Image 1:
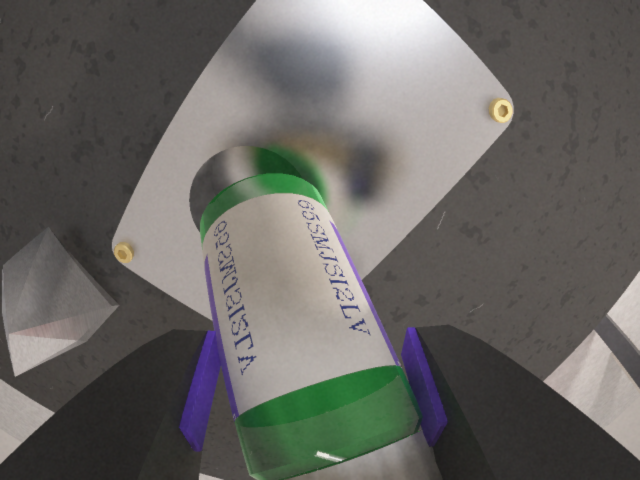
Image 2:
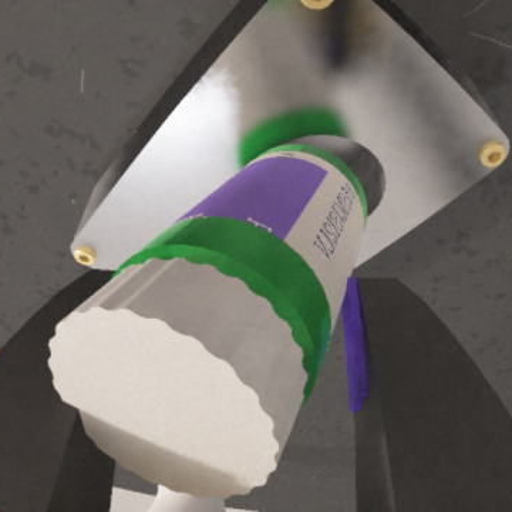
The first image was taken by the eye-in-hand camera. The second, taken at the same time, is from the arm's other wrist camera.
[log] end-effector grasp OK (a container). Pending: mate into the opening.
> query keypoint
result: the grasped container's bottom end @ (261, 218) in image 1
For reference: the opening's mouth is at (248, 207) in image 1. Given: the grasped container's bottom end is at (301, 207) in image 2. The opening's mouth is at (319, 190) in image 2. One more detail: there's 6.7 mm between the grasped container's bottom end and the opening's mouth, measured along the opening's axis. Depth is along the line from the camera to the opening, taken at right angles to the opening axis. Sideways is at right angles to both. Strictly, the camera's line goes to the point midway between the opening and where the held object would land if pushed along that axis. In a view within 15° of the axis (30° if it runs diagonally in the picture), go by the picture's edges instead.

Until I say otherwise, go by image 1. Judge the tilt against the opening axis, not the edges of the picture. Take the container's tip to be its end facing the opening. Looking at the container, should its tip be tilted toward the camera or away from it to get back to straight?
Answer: away

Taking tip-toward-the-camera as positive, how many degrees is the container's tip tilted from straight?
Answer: 15 degrees
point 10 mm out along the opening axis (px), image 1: (241, 222)
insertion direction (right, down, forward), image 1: [-0.03, -0.47, 0.88]
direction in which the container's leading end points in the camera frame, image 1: [-0.32, -0.74, 0.59]
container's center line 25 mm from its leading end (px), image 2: (270, 252)
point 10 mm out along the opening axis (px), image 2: (321, 218)
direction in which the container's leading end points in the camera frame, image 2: [0.32, -0.28, 0.91]
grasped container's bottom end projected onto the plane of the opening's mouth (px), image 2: (300, 188)
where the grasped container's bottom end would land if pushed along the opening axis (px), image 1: (264, 208)
